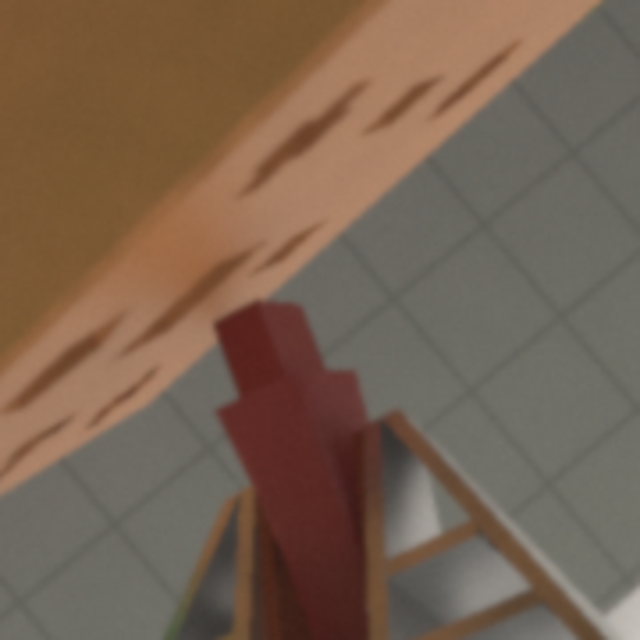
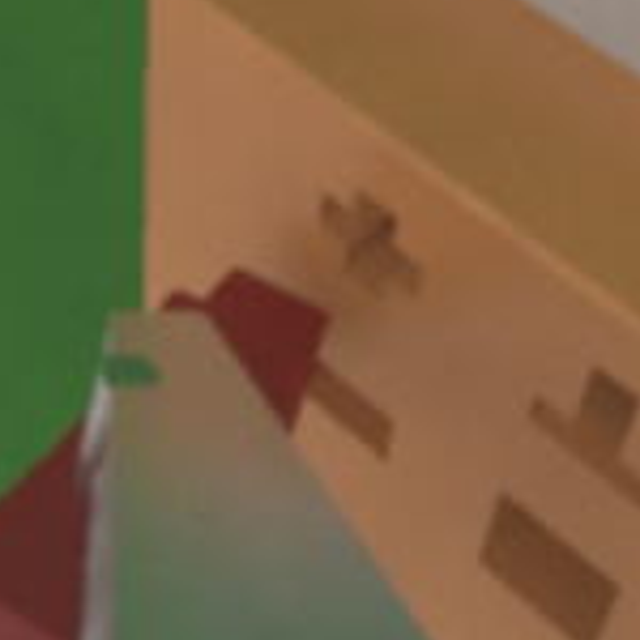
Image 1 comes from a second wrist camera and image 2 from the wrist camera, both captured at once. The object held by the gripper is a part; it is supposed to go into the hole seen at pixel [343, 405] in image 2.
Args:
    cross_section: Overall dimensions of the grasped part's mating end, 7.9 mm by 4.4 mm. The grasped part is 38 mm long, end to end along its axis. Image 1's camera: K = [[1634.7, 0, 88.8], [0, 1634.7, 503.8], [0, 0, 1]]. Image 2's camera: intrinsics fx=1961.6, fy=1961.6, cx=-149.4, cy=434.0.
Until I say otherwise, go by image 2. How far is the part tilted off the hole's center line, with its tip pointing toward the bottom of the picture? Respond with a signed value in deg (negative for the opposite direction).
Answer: -9

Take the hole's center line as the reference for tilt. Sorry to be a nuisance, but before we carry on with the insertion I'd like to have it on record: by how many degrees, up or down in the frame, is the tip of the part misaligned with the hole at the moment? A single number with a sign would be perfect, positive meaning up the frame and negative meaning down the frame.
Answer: +9°

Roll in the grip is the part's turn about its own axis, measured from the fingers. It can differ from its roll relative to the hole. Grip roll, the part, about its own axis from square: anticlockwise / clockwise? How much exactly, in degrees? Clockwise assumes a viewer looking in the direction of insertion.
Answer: 0 deg

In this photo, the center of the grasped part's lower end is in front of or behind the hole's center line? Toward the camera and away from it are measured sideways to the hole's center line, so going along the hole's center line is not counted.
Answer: in front

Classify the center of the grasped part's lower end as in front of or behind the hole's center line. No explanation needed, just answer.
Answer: in front

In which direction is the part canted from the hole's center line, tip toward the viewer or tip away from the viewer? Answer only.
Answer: away

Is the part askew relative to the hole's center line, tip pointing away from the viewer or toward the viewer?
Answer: away

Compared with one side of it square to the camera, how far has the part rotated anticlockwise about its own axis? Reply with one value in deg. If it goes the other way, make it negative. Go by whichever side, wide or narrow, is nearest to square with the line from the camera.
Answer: 18
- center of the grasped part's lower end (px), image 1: (256, 312)
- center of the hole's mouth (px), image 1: (285, 251)
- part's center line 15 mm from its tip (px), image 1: (321, 484)
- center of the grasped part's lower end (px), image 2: (277, 310)
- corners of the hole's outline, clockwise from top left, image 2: (301, 346), (393, 421), (384, 463), (296, 389)
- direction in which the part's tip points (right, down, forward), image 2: [0.59, -0.57, 0.57]
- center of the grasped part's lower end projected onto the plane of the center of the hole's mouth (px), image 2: (293, 298)
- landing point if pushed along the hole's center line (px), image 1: (244, 297)
